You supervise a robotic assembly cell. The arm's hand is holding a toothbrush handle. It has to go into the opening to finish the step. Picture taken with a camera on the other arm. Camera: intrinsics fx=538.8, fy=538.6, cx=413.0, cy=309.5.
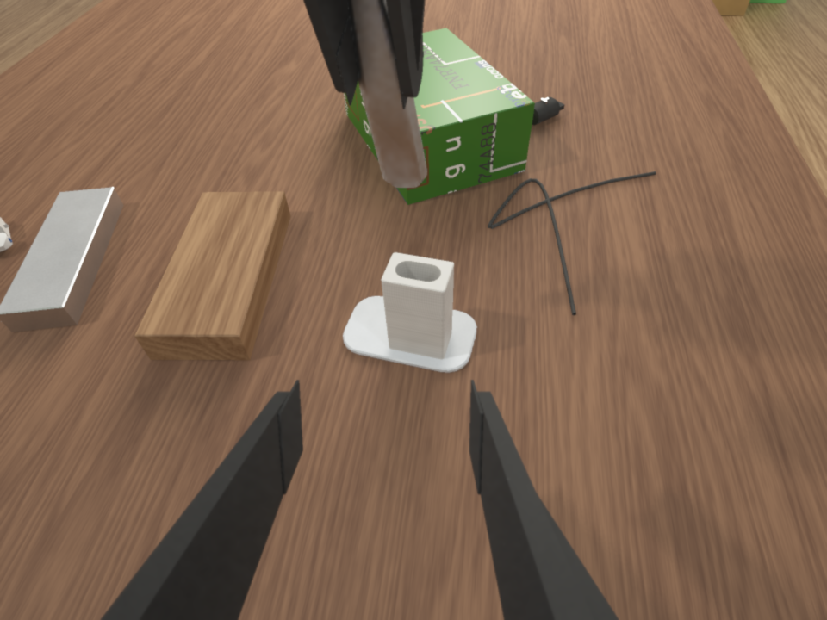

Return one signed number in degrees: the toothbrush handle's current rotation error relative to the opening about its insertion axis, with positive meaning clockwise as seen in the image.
-4
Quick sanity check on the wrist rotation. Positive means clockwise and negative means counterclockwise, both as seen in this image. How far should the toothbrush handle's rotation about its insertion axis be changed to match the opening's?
4°
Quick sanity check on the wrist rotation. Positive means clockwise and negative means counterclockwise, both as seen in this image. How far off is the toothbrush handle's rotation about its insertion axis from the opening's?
-4°
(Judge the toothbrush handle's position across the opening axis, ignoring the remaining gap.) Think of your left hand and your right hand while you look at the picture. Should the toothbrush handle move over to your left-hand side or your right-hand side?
It should move over to the right-hand side.
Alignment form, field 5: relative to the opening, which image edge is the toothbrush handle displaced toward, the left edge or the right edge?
Left edge
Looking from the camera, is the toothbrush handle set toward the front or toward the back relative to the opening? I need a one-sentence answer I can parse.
It is set toward the back.
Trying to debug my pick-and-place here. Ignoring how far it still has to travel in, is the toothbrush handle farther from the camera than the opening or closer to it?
Farther
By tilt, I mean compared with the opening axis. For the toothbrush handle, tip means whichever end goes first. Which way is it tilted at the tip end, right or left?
right
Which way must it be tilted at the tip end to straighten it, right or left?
left
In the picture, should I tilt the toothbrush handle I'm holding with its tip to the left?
Yes
